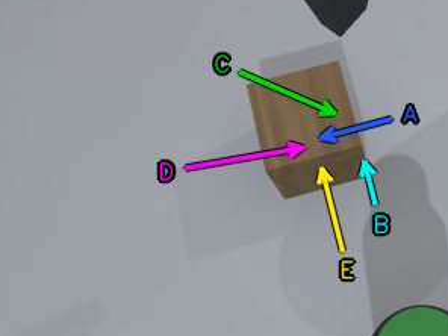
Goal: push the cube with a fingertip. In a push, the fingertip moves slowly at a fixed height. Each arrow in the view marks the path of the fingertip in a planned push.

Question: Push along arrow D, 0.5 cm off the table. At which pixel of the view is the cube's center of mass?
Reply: [310, 132]

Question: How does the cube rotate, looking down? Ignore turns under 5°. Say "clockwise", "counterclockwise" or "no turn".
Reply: no turn
